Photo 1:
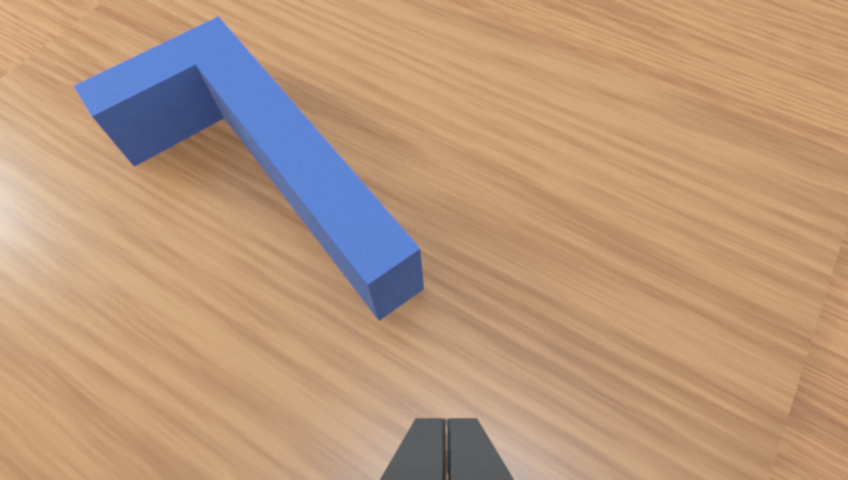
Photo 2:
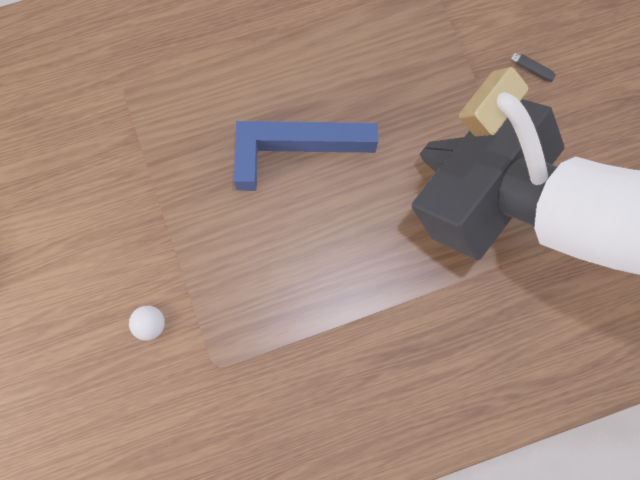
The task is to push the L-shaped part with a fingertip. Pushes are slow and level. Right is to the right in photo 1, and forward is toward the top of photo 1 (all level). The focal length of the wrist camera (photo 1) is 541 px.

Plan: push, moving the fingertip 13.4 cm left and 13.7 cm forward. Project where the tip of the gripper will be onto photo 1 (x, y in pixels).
(101, 74)

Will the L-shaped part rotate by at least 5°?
Yes

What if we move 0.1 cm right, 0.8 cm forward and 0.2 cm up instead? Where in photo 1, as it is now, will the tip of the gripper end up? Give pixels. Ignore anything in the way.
(449, 399)

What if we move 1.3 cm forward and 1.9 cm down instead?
(445, 400)

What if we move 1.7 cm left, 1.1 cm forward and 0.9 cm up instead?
(380, 384)

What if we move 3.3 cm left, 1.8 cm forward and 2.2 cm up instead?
(310, 342)

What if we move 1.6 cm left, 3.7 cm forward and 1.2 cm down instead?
(395, 318)

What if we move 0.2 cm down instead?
(446, 434)
